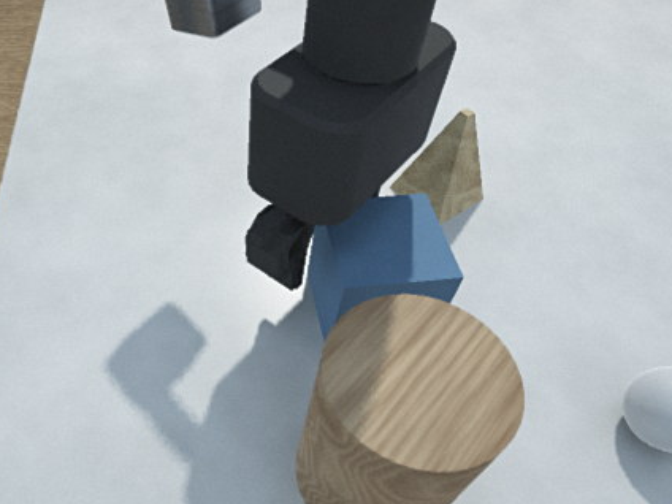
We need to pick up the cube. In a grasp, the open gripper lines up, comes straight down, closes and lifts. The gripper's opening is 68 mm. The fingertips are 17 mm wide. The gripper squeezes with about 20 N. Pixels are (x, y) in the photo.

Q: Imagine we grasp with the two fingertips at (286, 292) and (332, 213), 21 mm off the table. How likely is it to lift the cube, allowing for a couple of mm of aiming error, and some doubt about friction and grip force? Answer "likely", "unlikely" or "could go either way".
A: unlikely
